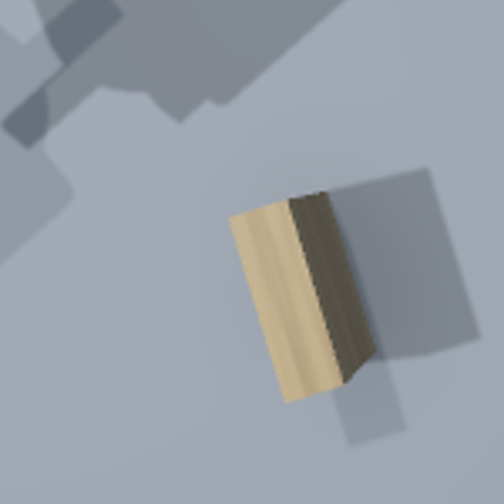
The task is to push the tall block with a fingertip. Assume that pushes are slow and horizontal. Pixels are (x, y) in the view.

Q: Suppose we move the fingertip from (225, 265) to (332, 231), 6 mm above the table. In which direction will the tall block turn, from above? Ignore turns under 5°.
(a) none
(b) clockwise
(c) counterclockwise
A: b
